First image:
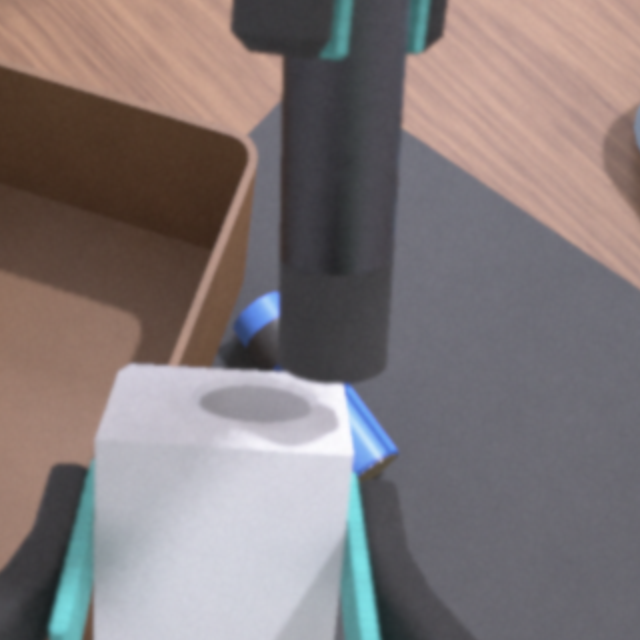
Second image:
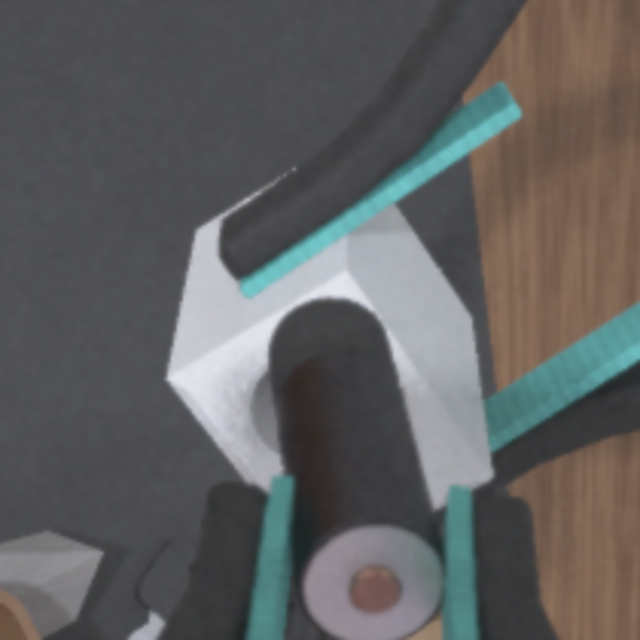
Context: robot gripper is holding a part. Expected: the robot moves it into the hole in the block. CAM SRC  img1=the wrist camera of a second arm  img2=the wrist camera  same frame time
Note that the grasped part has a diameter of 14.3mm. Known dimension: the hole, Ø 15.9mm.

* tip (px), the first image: (331, 363)
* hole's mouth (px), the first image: (255, 398)
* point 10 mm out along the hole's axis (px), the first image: (260, 330)
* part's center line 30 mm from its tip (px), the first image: (341, 133)
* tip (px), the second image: (328, 351)
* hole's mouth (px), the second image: (314, 413)
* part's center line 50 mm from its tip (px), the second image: (374, 586)
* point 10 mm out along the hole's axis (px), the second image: (312, 452)
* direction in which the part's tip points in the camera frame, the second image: [-0.08, -0.49, 0.87]
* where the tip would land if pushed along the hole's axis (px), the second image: (329, 319)
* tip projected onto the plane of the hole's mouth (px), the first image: (326, 425)
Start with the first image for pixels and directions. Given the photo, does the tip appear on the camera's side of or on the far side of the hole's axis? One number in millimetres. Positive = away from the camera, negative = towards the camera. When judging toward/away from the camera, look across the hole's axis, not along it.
-8.2
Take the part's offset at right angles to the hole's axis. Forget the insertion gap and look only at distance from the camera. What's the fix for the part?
Move it away from the camera.
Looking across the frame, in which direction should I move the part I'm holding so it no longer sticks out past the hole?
To the left.
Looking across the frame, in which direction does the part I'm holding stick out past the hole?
To the right.
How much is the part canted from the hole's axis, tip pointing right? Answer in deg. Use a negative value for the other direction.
3
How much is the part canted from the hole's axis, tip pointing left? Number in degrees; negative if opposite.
-3
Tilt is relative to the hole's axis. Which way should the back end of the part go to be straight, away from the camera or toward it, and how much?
Away from the camera, 5 degrees.
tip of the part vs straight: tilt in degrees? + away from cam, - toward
+5°
